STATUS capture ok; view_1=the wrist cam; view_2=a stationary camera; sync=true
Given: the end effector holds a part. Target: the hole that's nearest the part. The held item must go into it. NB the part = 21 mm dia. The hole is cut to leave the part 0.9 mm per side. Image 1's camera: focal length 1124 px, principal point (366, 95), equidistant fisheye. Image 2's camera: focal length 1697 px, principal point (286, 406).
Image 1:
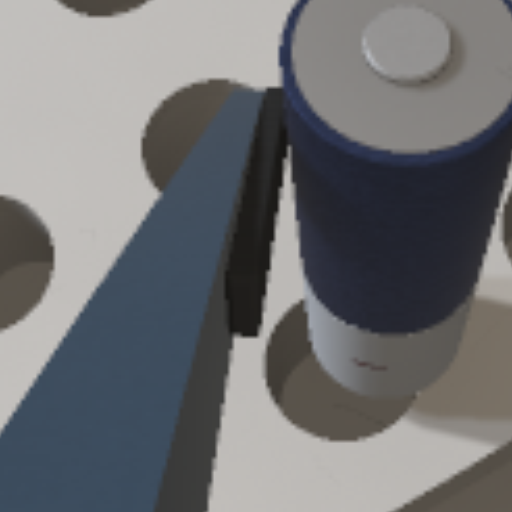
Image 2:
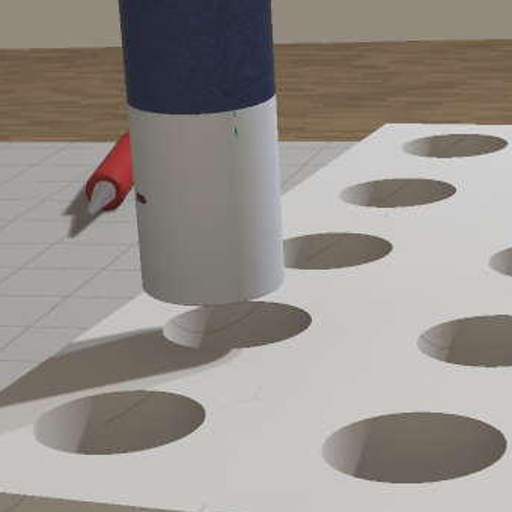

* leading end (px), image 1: (385, 325)
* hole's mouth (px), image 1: (343, 363)
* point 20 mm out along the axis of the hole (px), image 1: (340, 324)
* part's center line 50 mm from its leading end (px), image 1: (399, 160)
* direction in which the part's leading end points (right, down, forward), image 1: [-0.01, 0.50, 0.86]
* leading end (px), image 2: (213, 283)
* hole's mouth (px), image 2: (237, 324)
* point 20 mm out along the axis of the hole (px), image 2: (227, 196)
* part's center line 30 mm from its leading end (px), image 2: (200, 81)
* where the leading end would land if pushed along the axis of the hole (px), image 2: (218, 338)
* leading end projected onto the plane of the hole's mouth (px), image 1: (384, 342)
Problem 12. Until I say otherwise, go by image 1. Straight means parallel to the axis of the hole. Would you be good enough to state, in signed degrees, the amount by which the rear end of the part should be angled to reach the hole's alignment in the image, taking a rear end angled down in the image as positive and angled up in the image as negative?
+2°
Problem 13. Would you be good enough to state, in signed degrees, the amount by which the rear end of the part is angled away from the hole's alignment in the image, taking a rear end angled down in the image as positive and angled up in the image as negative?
-2°
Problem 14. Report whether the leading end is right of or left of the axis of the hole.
right
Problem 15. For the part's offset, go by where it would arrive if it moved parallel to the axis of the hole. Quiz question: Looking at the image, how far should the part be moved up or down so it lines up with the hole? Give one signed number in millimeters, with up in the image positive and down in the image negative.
-3.2 mm
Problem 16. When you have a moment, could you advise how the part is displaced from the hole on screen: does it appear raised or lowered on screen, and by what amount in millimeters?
Raised, 3.2 mm
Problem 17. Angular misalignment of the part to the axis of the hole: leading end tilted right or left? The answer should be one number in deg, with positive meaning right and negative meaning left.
-1
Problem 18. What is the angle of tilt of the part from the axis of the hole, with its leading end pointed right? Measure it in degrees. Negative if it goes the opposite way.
-1
